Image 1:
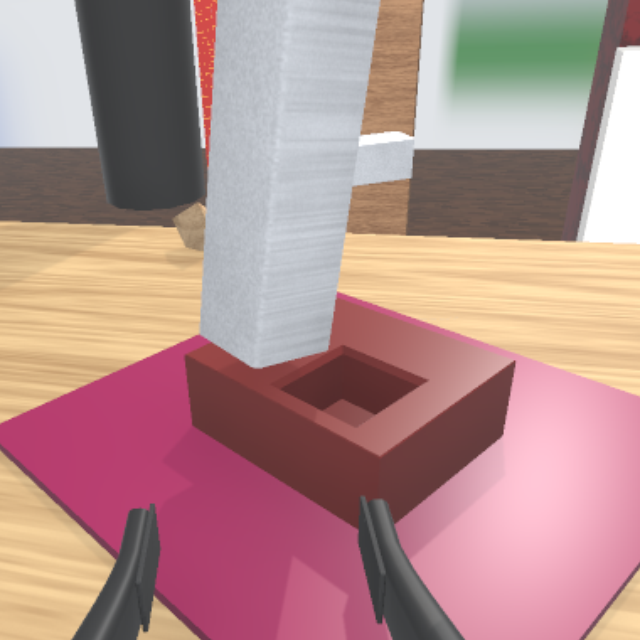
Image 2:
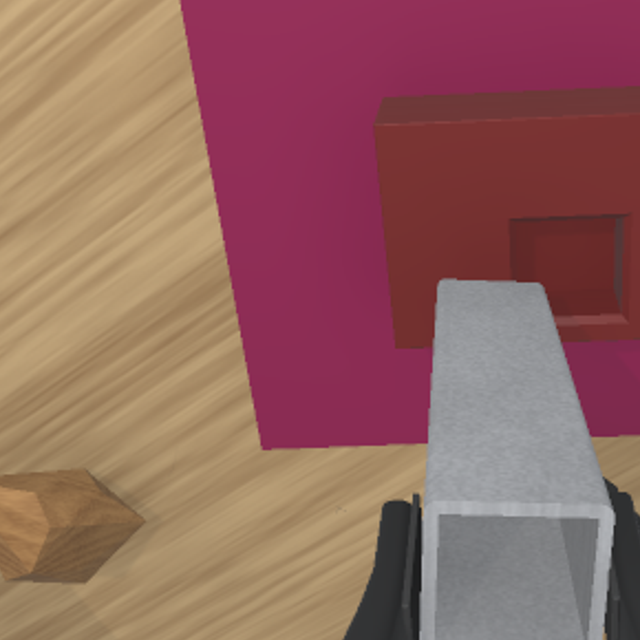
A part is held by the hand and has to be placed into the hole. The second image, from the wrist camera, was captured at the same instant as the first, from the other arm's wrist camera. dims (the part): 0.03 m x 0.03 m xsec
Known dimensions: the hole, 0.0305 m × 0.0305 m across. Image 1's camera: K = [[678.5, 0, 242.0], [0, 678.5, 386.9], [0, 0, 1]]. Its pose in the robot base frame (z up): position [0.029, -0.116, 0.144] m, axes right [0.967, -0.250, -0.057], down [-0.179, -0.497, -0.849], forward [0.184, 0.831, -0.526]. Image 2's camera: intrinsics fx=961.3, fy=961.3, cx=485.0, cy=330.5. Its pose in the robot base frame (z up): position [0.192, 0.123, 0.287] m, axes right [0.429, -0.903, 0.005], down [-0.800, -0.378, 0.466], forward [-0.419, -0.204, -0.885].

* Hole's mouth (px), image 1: [348, 382]
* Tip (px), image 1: [263, 340]
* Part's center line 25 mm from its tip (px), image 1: [271, 263]
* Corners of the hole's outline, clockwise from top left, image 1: [278, 384], [343, 348], [419, 380], [355, 422]
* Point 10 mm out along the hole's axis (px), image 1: [349, 353]
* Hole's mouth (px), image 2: [570, 272]
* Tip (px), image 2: [488, 331]
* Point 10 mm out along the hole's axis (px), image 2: [573, 286]
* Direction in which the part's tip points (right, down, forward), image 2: [-0.03, -0.32, 0.95]
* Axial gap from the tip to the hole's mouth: 0.011 m
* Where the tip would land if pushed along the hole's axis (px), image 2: [488, 314]
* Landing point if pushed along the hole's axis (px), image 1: [264, 371]
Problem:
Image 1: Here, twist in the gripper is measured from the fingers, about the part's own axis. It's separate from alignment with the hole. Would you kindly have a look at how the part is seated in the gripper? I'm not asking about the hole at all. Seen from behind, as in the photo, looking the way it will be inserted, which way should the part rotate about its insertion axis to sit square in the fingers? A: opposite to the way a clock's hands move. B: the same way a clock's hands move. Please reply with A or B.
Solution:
A
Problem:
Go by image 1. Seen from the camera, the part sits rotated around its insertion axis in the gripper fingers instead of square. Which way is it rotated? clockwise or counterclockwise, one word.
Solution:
clockwise
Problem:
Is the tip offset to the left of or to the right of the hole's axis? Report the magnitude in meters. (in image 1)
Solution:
Left, 0.026 m
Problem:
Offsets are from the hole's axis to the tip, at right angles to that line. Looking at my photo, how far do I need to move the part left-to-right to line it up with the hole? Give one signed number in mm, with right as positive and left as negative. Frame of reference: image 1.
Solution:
+26 mm
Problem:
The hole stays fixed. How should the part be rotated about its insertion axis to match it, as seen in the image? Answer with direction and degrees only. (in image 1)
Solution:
counterclockwise 5 degrees
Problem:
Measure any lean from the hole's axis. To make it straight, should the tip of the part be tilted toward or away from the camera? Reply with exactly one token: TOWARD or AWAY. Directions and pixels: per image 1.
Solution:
AWAY
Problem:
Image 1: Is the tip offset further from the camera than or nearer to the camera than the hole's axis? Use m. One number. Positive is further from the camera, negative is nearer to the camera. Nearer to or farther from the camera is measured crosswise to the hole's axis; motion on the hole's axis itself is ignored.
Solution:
0.007
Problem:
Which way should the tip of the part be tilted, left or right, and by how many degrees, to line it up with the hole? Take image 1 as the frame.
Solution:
Right, 7 degrees
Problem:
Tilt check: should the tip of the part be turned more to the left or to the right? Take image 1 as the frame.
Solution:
right
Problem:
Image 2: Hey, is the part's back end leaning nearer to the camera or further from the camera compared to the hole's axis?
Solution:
Nearer
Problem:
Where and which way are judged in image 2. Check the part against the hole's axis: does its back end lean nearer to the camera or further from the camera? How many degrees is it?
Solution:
Nearer, 9°
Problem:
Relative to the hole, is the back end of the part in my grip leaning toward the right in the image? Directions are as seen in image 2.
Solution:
Yes
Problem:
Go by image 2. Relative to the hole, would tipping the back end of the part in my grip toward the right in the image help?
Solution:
No
